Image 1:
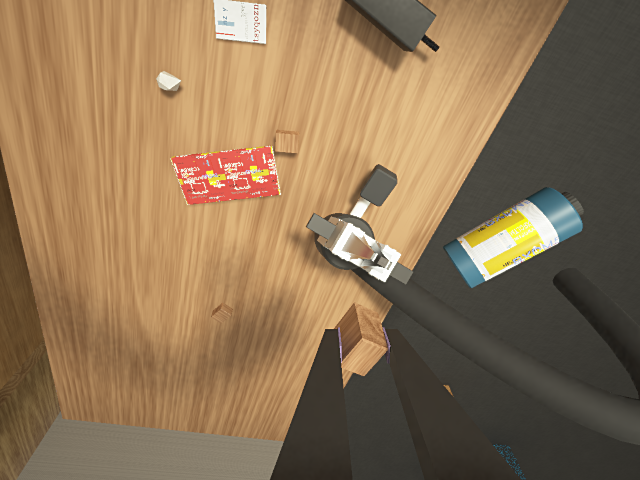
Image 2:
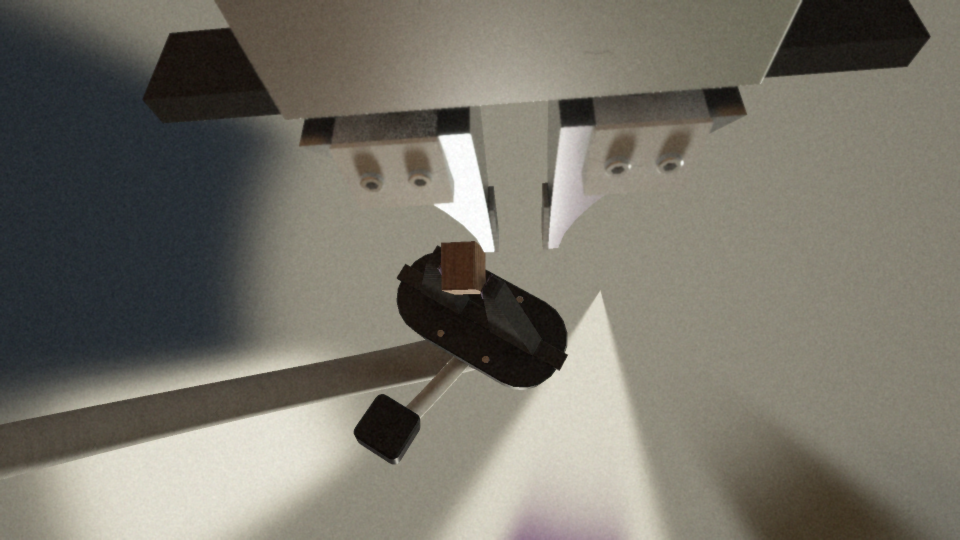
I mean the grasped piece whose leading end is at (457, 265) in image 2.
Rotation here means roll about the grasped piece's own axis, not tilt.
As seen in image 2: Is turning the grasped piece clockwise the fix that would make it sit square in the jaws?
Yes
